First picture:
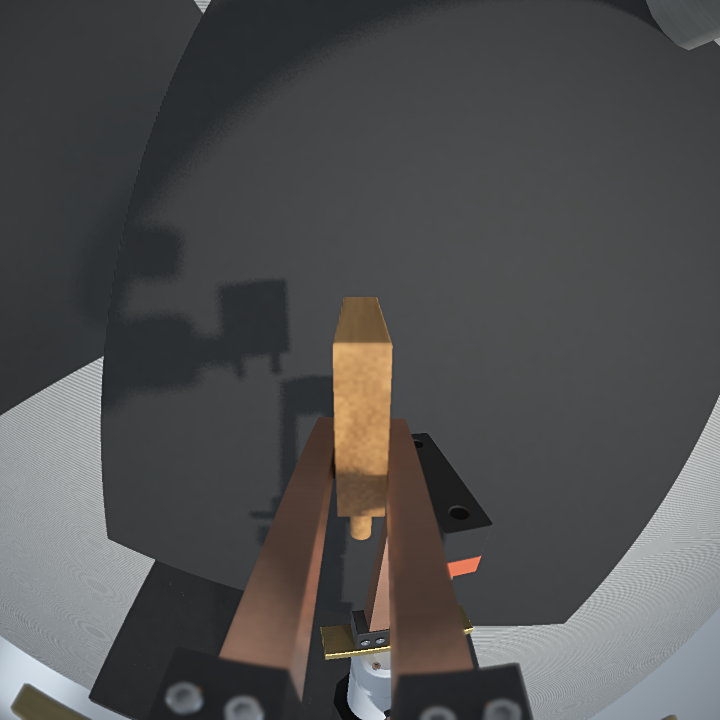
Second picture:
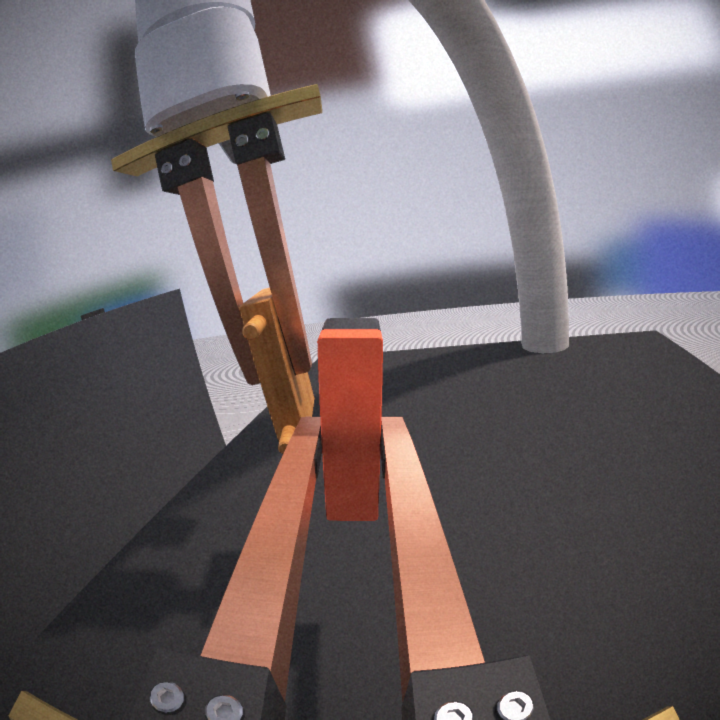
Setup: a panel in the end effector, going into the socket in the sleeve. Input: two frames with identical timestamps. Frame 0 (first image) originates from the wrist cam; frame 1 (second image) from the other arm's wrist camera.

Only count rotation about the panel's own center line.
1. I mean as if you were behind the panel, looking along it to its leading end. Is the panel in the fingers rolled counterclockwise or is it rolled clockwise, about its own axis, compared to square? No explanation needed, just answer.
Counterclockwise
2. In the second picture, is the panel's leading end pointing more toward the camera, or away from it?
Toward
